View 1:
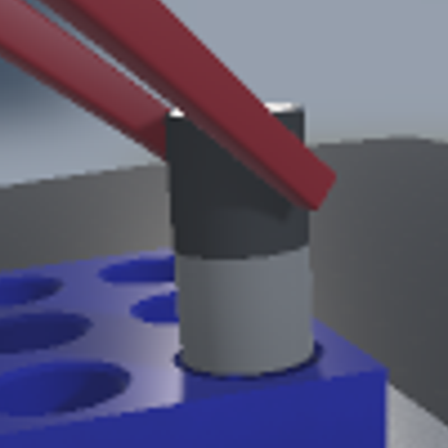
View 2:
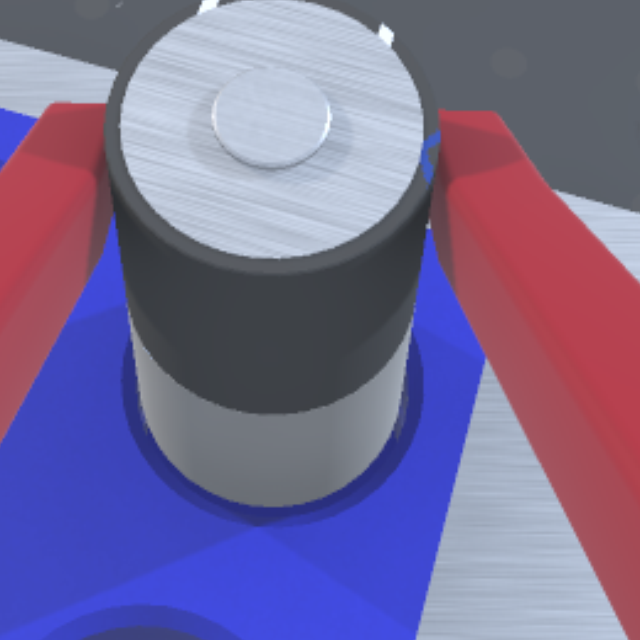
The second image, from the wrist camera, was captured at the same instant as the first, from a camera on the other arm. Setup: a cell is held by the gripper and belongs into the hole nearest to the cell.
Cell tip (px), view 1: [247, 353]
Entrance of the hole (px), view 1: [249, 354]
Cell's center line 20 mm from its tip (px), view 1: [242, 276]
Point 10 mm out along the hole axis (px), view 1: [246, 316]
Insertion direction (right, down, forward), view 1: [0.03, 0.92, 0.40]
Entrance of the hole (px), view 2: [272, 375]
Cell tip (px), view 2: [270, 377]
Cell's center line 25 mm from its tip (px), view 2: [270, 287]
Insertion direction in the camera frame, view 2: [0.03, 0.62, 0.78]
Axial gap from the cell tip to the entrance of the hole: 0 mm
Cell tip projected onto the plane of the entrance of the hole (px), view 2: [270, 378]
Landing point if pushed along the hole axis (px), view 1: [247, 354]
